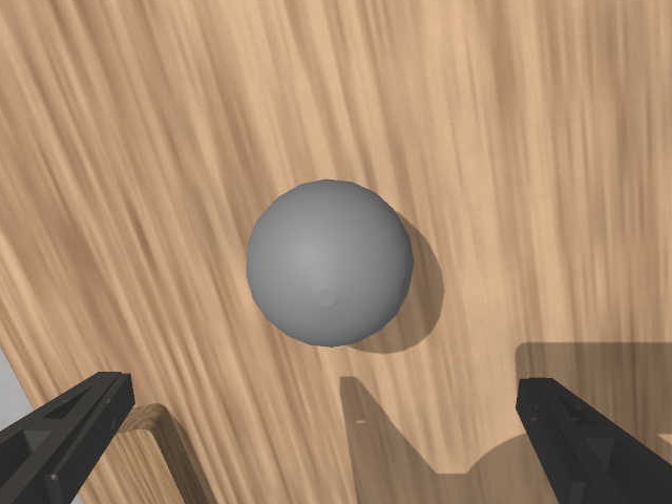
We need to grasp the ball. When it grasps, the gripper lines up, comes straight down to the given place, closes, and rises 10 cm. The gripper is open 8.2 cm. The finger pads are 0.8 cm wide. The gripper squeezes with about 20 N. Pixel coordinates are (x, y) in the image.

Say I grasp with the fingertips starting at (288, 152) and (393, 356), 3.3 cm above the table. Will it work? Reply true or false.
true
